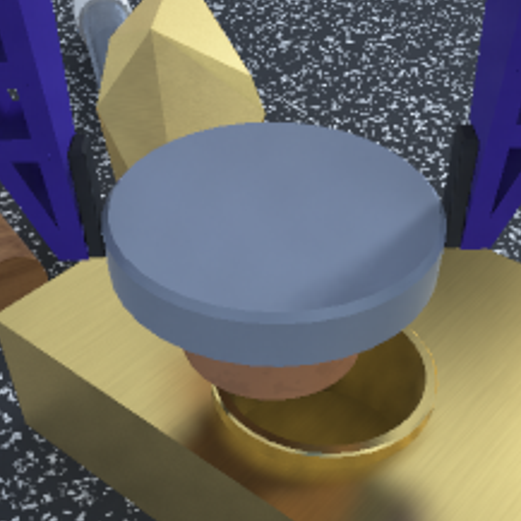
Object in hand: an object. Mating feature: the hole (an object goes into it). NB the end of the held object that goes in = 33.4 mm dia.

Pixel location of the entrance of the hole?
(323, 368)
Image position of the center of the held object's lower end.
(271, 334)
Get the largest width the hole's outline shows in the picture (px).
203
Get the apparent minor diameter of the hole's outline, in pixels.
142
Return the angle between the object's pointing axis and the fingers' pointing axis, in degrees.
2
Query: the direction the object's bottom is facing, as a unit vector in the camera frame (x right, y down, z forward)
[-0.01, 0.67, 0.75]
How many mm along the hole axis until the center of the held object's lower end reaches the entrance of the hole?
8.4 mm
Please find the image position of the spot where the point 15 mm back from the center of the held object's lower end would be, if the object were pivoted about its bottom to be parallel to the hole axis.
(273, 256)
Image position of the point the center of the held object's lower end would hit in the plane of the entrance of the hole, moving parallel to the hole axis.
(270, 372)
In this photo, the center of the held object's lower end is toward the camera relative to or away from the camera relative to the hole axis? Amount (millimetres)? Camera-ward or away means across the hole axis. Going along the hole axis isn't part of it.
1.8 mm toward
